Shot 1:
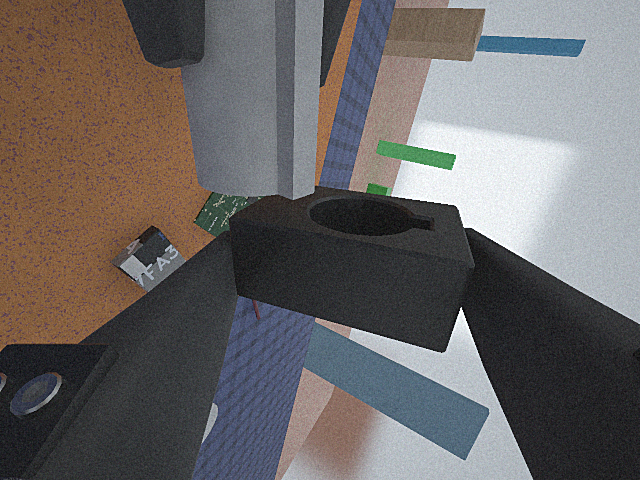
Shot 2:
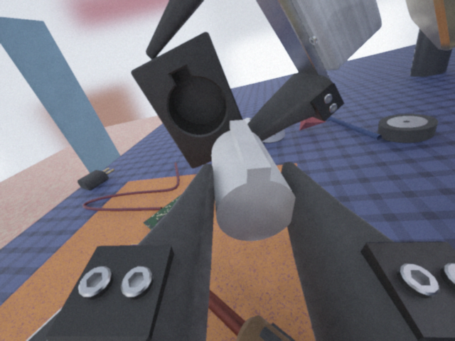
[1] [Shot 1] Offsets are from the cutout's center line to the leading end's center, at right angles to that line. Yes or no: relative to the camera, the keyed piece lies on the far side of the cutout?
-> Yes
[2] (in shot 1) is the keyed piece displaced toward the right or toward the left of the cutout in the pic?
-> toward the left
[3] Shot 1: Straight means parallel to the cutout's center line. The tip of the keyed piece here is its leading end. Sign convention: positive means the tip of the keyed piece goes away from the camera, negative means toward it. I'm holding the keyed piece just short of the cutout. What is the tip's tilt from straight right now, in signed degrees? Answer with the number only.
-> 2
